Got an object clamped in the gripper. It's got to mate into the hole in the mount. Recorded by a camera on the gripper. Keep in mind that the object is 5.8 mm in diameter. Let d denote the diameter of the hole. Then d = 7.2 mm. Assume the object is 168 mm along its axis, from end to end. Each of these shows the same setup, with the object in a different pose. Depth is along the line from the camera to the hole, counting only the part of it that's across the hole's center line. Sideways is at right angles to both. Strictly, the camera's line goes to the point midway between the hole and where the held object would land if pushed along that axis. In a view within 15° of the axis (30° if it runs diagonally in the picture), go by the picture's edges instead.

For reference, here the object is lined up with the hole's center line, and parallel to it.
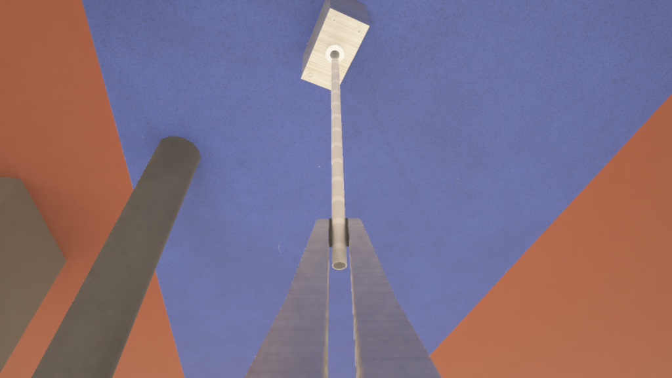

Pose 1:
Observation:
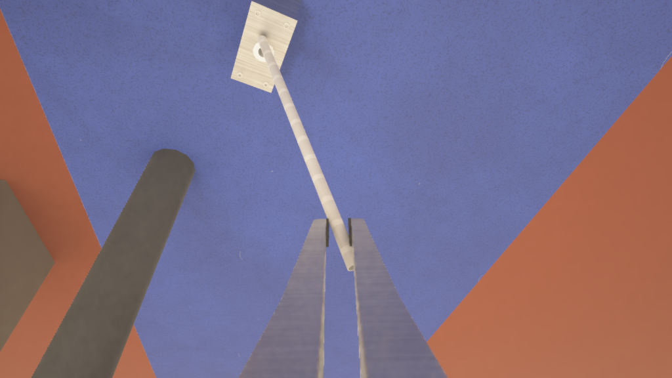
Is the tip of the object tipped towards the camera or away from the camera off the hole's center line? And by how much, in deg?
0 deg
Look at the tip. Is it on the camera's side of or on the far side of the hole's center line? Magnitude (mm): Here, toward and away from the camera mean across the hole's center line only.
camera's side, 9 mm
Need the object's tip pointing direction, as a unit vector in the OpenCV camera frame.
[-0.33, -0.75, 0.57]
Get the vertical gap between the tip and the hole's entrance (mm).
1 mm

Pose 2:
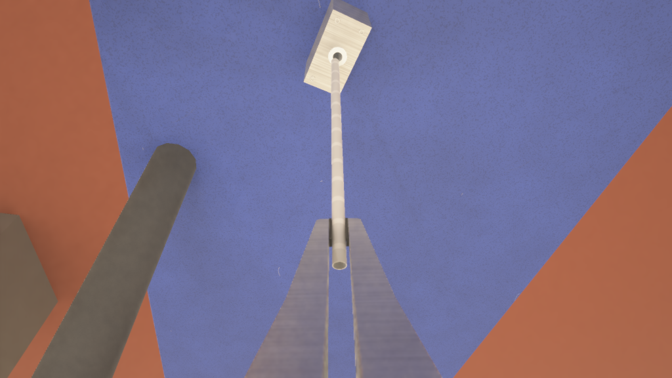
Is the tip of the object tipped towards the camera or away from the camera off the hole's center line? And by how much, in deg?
towards, 7 deg
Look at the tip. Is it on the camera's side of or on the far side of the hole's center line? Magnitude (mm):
camera's side, 1 mm
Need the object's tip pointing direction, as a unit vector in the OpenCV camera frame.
[-0.01, -0.70, 0.71]
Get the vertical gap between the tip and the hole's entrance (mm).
12 mm

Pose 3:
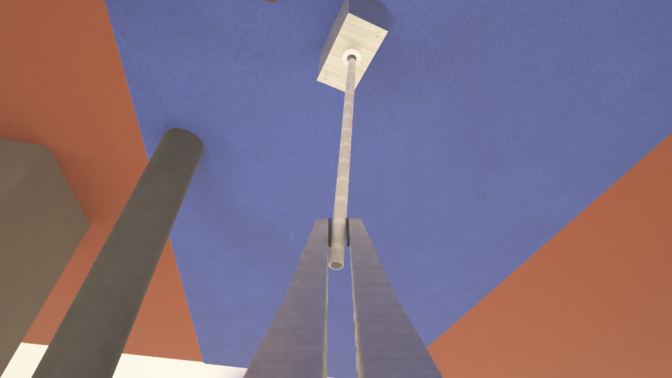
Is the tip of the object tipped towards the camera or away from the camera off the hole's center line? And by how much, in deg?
away, 4 deg
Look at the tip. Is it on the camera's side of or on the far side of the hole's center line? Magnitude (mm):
camera's side, 1 mm
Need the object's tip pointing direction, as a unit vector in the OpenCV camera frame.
[0.07, -0.70, 0.71]
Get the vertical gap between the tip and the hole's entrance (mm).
6 mm

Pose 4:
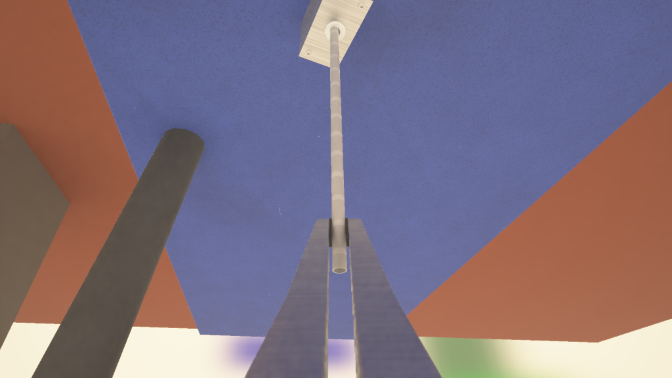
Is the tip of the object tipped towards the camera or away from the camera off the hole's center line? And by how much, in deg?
0 deg
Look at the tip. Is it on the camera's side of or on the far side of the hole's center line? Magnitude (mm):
camera's side, 4 mm
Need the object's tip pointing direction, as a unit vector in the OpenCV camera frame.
[-0.02, -0.81, 0.59]
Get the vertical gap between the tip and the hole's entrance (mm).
4 mm
